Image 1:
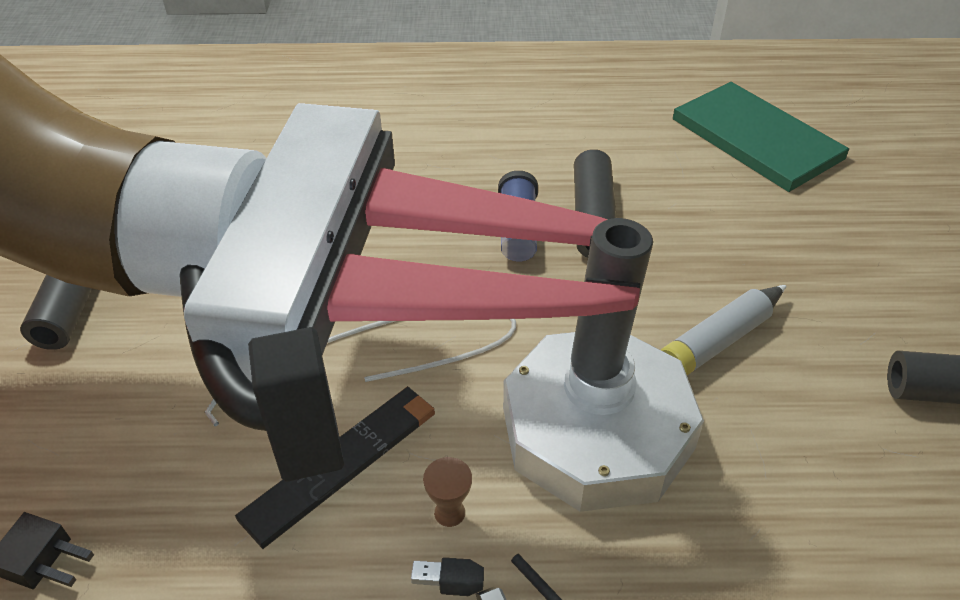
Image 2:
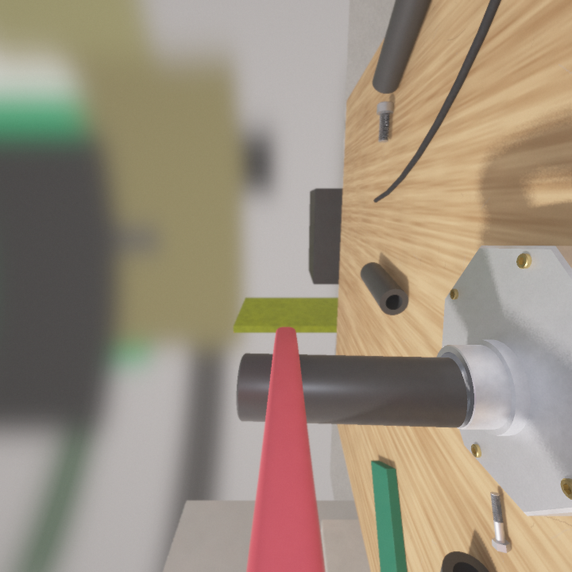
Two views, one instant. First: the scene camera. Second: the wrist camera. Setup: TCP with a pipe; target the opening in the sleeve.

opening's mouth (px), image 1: [602, 363]
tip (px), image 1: [596, 360]
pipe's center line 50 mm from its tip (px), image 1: [613, 283]
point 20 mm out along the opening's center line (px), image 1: [607, 334]
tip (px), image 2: [450, 391]
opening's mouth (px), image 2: [451, 385]
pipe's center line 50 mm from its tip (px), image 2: [312, 387]
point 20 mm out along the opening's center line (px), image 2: [397, 385]
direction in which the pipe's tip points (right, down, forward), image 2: [1.00, 0.01, -0.05]
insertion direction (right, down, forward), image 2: [1.00, 0.00, 0.00]
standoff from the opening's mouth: 0.2 cm
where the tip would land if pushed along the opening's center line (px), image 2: [455, 391]
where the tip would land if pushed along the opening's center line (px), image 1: [596, 362]

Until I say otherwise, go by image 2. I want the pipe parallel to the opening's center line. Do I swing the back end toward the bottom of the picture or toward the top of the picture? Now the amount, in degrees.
down, 1°

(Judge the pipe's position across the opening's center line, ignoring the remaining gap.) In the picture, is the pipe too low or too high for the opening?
It's too low in the picture.

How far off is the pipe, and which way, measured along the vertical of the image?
2 mm toward the bottom

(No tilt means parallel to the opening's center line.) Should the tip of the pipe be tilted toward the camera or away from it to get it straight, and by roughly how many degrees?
Away from the camera, 2°

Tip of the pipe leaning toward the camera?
Yes

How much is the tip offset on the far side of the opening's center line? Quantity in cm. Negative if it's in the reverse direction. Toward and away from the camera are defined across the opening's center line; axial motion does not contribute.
-0.2

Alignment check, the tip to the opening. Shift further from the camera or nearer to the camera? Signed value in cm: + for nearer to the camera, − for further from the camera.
-0.2

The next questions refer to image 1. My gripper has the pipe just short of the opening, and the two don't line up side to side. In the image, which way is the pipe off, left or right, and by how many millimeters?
Left, 3 mm

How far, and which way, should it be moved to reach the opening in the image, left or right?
3 mm right
